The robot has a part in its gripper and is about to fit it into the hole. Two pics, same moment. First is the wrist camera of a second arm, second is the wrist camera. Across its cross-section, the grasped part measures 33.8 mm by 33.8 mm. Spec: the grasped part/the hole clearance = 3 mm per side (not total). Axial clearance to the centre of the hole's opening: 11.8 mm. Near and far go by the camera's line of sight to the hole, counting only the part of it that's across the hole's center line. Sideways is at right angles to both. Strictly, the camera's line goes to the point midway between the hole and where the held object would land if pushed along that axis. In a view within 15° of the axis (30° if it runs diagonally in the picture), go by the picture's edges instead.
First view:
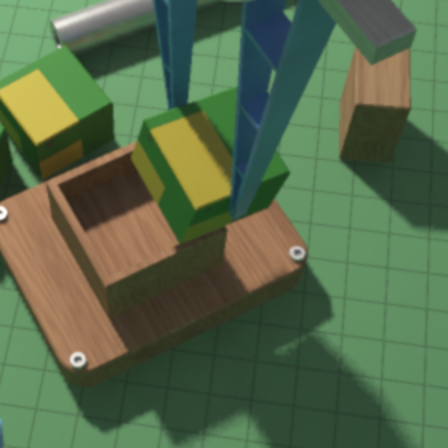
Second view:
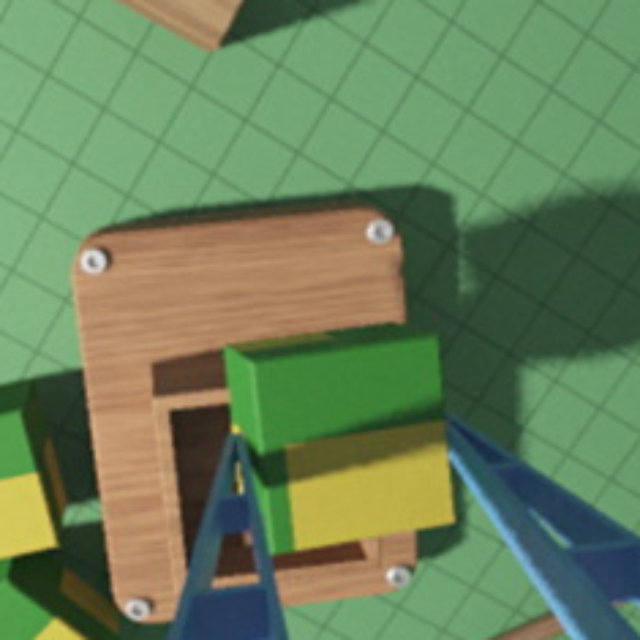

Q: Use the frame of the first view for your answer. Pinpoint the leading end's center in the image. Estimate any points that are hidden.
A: (199, 184)

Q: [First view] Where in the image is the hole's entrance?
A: (135, 205)

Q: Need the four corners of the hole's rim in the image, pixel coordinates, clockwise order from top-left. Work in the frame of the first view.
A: (56, 184), (159, 138), (215, 226), (109, 276)

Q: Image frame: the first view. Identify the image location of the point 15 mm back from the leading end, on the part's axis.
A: (210, 160)

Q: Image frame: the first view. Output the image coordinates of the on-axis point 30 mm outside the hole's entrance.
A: (134, 155)

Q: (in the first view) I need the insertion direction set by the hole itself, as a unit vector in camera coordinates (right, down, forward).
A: [0.03, 0.44, 0.90]

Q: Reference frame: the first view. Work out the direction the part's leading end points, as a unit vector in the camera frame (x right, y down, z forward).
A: [-0.15, 0.40, 0.90]

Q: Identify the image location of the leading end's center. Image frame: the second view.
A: (316, 417)

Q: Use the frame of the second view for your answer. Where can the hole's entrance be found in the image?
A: (271, 486)

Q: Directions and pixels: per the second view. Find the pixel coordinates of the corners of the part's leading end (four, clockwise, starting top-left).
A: (226, 346), (387, 324), (402, 484), (244, 510)

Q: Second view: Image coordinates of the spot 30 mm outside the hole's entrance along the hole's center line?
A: (291, 555)

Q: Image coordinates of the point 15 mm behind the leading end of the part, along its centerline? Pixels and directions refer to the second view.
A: (339, 433)

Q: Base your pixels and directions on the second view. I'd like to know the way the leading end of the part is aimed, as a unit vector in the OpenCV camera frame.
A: [-0.19, -0.08, 0.98]

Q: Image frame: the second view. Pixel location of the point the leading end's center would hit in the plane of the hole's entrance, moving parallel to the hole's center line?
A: (307, 397)

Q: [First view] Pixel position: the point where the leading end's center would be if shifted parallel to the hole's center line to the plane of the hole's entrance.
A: (197, 202)

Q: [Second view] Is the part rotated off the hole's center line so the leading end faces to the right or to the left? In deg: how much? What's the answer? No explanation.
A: 9° left

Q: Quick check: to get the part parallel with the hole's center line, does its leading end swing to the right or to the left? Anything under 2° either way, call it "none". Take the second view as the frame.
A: right

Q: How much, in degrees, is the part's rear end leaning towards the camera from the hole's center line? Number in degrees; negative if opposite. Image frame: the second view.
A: +6

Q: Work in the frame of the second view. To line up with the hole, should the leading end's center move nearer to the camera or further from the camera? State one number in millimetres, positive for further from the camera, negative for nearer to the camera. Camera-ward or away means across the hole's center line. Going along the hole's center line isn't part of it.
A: +15.9

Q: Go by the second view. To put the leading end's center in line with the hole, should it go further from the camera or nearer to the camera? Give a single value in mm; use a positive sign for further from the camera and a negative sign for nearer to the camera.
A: +15.9

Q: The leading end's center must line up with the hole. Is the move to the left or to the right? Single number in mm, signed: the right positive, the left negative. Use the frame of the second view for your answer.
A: -13.8

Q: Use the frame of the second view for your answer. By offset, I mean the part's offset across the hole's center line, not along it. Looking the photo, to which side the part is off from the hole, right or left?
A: Right

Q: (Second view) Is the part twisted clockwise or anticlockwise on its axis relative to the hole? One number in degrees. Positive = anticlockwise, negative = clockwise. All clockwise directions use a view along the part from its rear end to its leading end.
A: 0

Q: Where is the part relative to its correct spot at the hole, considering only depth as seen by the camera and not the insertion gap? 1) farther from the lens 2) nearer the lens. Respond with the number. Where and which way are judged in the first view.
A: 1
